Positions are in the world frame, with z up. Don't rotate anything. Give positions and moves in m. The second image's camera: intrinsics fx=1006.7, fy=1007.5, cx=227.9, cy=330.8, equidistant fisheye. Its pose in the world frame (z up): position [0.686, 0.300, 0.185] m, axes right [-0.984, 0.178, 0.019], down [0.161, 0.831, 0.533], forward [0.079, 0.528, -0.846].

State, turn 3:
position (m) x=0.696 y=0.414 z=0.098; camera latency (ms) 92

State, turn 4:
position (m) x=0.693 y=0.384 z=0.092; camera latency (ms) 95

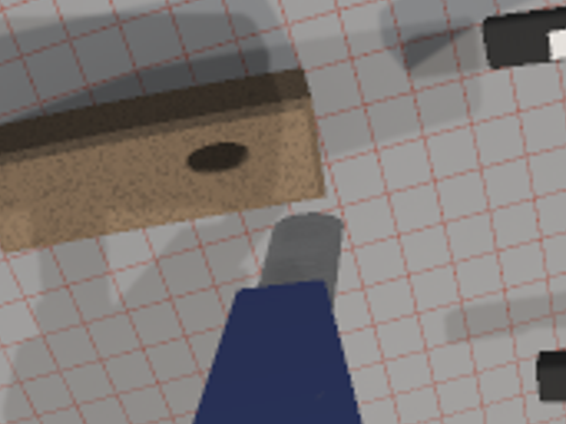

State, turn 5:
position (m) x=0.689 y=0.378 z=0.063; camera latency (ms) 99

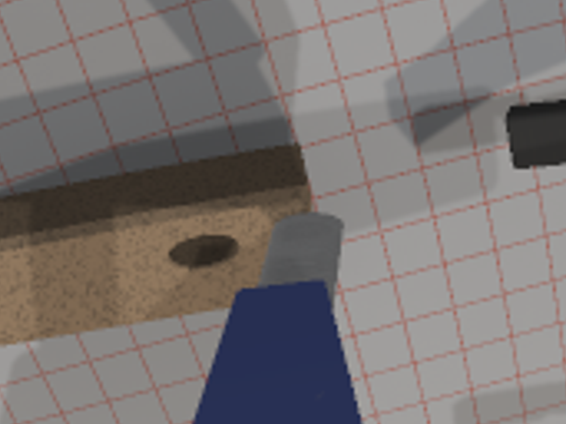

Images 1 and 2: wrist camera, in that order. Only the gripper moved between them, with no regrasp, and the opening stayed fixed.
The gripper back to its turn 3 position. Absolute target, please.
x=0.696 y=0.414 z=0.098
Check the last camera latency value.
99 ms
